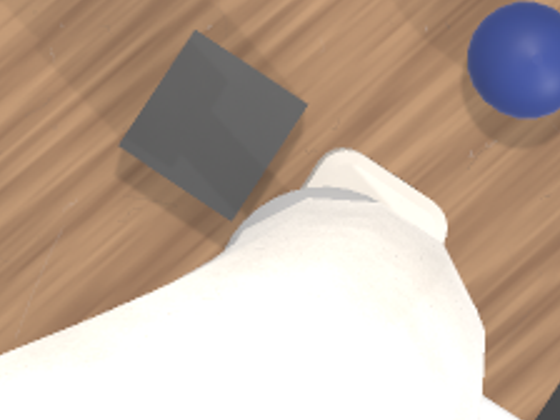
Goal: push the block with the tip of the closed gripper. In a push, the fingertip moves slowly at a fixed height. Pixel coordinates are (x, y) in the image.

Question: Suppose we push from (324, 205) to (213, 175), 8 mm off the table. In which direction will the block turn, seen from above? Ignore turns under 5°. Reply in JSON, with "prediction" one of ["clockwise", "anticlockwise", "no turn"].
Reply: {"prediction": "clockwise"}
